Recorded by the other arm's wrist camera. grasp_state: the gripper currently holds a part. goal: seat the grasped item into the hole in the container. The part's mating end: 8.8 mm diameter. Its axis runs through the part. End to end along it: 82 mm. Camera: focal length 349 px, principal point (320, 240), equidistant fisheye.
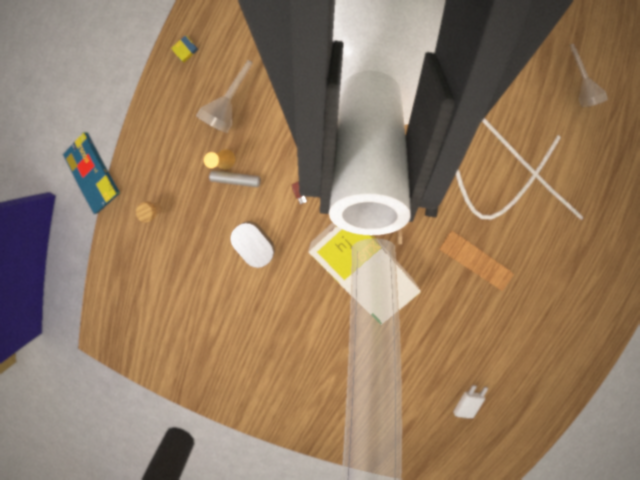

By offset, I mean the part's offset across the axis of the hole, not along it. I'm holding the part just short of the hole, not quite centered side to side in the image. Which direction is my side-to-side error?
Rightward.
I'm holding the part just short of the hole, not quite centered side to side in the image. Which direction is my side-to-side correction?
Leftward.
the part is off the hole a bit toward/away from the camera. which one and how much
toward, 4 mm
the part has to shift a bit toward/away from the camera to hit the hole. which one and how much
away, 4 mm
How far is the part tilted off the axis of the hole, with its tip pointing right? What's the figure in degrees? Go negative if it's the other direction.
-3
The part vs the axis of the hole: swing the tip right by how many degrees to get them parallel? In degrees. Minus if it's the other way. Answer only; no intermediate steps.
3
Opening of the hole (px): (369, 216)
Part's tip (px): (373, 248)
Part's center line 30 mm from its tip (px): (373, 438)
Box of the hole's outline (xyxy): [341, 201, 397, 229]
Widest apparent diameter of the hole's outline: 56 px
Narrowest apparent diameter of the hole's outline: 28 px
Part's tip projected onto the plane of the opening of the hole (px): (374, 205)
